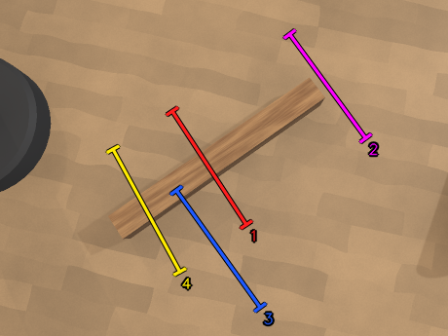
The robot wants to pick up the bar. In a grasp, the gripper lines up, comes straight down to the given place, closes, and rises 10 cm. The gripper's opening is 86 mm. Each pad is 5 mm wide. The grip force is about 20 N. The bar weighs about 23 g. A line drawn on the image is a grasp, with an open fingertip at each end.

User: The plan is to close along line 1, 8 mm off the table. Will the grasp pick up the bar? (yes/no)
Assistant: yes
